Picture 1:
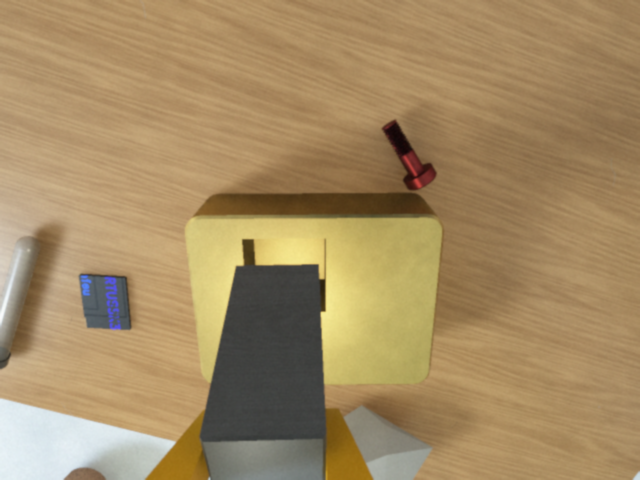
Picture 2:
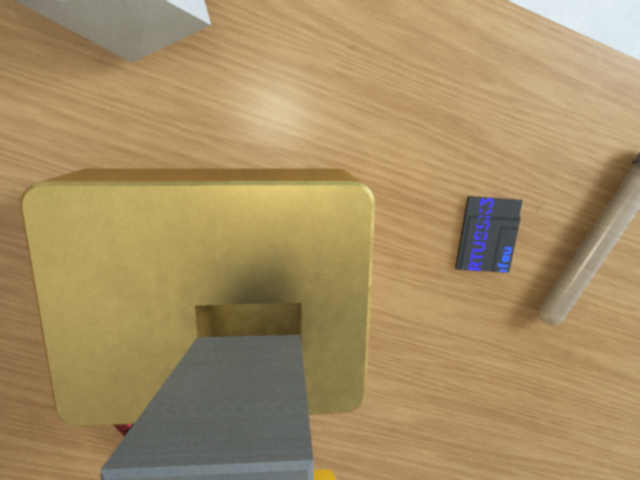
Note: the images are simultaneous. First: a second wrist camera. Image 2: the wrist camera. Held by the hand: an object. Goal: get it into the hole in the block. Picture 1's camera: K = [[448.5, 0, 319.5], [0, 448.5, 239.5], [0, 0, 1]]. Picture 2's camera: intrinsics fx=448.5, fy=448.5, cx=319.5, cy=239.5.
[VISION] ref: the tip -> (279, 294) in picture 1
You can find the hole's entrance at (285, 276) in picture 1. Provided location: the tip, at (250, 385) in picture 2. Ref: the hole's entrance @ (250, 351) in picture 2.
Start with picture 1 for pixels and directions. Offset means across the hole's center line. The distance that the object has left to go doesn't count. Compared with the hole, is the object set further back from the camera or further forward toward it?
Further forward

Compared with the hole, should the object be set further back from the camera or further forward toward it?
Further back
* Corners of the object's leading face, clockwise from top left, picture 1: (238, 265), (316, 264), (316, 321), (245, 322)
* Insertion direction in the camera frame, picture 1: [-0.01, -0.36, 0.93]

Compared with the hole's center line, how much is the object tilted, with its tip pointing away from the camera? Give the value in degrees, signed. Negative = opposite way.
-12

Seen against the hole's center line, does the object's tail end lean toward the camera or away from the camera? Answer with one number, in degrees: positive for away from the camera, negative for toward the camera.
12
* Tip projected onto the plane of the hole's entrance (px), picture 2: (253, 353)
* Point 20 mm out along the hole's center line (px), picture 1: (281, 298)
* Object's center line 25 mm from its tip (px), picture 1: (276, 341)
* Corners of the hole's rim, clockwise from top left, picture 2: (194, 305), (301, 302), (301, 393), (201, 398)

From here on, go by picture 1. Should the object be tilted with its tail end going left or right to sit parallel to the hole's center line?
Left

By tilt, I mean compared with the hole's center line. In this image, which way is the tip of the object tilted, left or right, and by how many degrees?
Left, 3 degrees
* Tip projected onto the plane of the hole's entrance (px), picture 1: (283, 274)
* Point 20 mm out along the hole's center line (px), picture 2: (246, 384)
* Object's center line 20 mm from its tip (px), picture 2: (243, 413)
